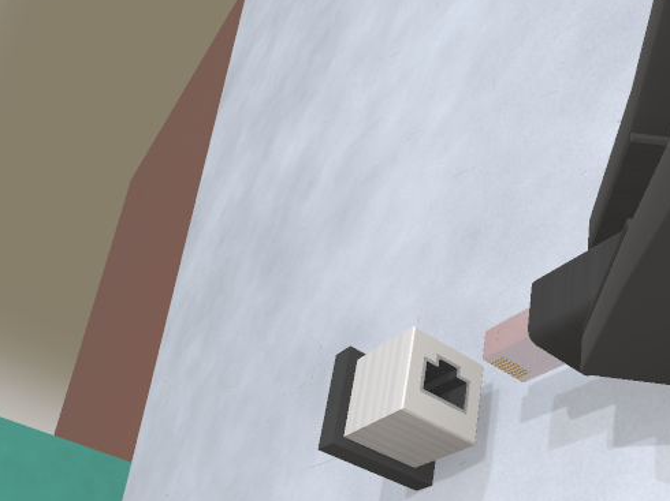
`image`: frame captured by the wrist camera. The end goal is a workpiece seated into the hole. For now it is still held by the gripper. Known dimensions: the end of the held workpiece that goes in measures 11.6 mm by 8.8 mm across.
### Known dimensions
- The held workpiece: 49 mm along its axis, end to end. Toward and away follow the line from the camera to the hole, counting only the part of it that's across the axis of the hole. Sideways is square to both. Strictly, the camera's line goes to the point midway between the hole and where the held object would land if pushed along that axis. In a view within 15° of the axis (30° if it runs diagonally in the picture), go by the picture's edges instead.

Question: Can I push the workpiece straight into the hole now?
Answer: Yes. It's lined up and straight, so push it straight in.
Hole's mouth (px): (445, 385)
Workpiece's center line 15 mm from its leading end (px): (560, 329)
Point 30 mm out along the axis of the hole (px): (548, 336)
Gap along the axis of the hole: 18 mm
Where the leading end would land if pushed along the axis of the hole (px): (445, 385)
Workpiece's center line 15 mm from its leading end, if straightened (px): (560, 330)
